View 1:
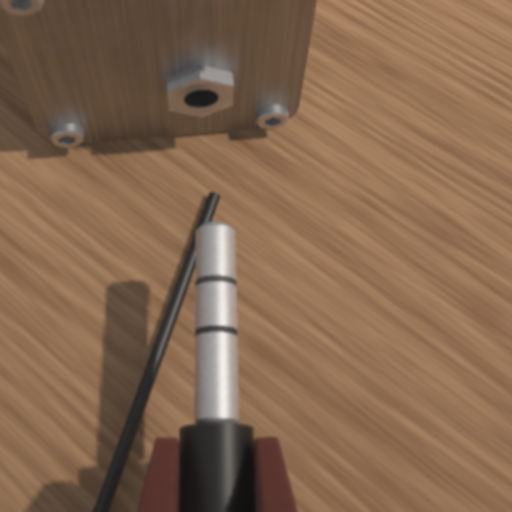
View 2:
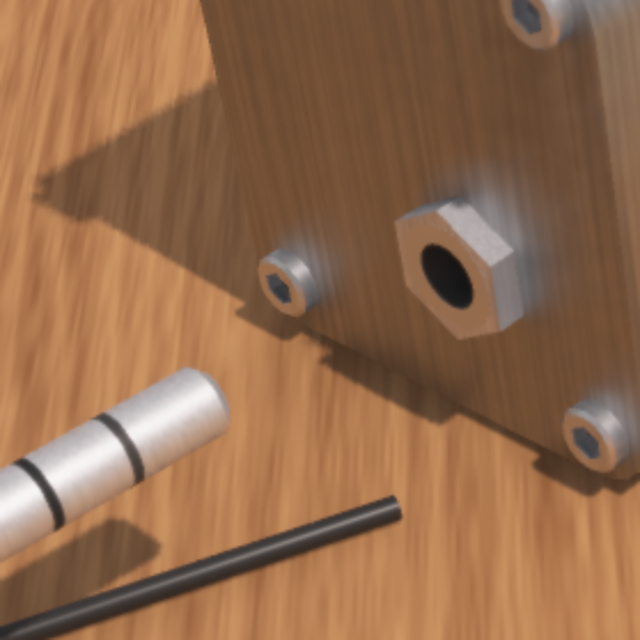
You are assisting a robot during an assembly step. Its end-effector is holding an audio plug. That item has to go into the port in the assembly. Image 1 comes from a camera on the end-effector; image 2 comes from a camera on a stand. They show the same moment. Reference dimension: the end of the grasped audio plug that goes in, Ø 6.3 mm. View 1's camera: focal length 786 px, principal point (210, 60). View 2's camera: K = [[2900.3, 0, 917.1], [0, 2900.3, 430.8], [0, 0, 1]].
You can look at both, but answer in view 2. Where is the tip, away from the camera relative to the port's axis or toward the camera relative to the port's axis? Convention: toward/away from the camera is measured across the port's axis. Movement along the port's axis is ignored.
Toward
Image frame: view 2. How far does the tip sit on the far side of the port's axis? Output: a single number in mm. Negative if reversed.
-2
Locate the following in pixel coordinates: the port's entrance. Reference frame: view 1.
(201, 98)
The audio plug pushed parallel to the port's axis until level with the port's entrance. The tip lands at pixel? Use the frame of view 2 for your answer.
(442, 248)
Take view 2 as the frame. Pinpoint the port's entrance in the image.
(447, 276)
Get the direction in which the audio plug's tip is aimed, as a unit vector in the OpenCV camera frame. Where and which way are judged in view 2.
[0.69, -0.47, 0.54]
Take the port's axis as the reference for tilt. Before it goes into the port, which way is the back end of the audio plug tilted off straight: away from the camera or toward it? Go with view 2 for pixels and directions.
The back end is tilted 5° away from the camera.
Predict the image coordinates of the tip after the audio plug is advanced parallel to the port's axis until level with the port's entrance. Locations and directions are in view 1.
(200, 90)
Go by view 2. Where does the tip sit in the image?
(213, 395)
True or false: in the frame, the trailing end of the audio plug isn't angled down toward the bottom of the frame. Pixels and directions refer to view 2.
True
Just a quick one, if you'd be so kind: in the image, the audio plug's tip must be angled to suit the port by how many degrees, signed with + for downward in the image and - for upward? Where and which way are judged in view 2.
-3°
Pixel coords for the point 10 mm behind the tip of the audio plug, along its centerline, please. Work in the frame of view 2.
(110, 453)
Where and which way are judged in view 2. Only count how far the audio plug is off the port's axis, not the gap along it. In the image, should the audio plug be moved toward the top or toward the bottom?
Bottom
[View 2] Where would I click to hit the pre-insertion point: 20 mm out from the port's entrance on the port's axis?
(276, 387)
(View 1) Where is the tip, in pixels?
(215, 226)
